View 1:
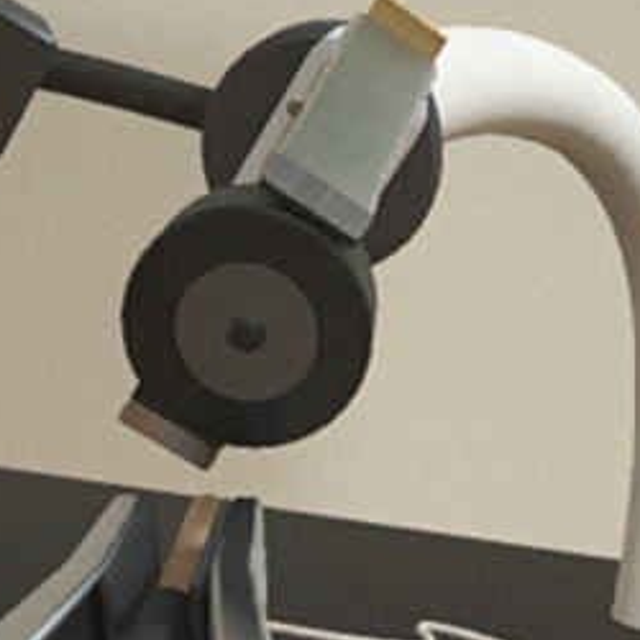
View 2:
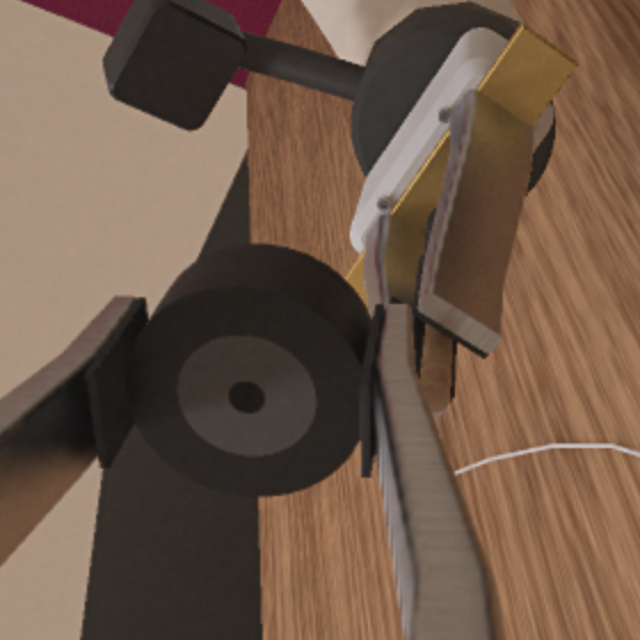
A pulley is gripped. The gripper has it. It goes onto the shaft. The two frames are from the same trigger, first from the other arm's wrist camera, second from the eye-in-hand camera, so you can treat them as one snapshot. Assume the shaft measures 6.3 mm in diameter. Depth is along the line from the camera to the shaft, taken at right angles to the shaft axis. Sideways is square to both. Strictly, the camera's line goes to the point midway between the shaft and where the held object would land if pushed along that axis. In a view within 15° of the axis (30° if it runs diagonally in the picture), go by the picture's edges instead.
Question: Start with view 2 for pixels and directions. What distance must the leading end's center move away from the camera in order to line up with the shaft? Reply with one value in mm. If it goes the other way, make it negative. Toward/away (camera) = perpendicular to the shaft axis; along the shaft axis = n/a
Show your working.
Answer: View 2: leading end at x=267, y=344, shaft at x=434, y=398
View 1: leading end at x=246, y=334, shaft at x=208, y=509
Let g be the gap along the axis, d the offset away from view 2's camera, and s the offset to the right in view 2
s ≈ -33.7 mm
In view 2 it looks -7.7 mm out along the axis: 0.51 g + 0.85 d + 0.14 s = -7.7
In view 1 it looks -4.6 mm across the axis (right is positive): 1.0 d + 0.03 s = -4.6
Solving: g = 0.1 mm, d = -3.6 mm
So: 3.6
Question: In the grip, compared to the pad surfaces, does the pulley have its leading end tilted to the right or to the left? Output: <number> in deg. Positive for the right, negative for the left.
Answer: 0
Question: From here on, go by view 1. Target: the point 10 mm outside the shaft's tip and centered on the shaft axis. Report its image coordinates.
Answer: x=217, y=486
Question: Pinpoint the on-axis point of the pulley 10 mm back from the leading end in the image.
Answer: x=254, y=316
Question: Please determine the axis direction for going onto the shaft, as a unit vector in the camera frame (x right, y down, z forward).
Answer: [-0.01, 0.44, -0.90]
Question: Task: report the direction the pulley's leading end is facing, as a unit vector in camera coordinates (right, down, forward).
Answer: [-0.01, 0.44, -0.90]
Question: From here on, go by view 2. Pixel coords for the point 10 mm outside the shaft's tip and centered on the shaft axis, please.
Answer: x=432, y=425
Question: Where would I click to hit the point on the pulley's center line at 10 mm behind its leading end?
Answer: x=257, y=370
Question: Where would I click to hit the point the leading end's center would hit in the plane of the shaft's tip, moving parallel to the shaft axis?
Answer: x=267, y=344
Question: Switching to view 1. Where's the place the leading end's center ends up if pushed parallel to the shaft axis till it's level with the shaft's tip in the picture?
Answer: x=246, y=334
